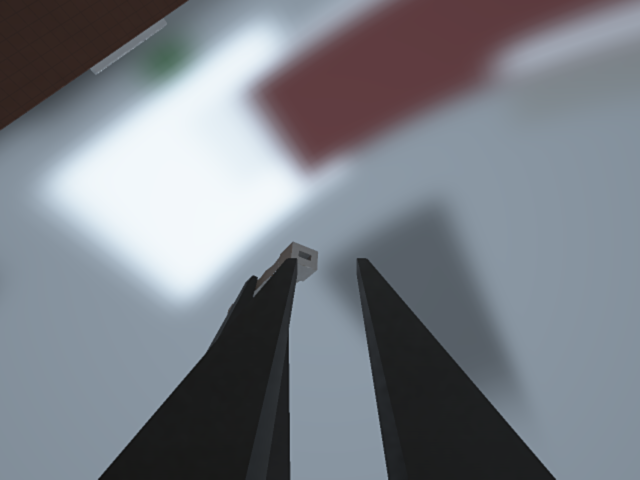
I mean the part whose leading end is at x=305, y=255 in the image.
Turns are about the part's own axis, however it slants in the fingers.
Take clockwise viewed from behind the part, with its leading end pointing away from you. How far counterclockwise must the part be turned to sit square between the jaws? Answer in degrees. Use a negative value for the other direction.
5
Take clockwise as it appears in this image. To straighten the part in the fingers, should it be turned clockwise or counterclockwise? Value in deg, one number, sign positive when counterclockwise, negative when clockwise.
-5
